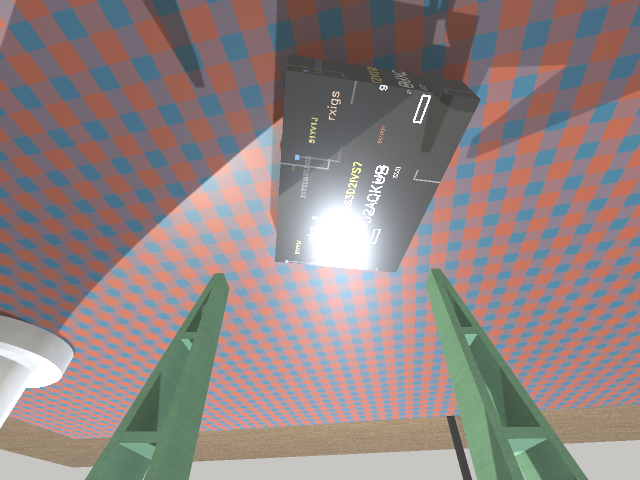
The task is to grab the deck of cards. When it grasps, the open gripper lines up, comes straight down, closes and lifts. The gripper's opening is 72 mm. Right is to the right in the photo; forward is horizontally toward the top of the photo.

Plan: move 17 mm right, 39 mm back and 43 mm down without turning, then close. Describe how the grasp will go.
A finger catches its edge, and pushes it aside.

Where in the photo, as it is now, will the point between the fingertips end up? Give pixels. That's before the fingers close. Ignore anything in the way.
[354, 260]

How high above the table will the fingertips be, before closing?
7 mm
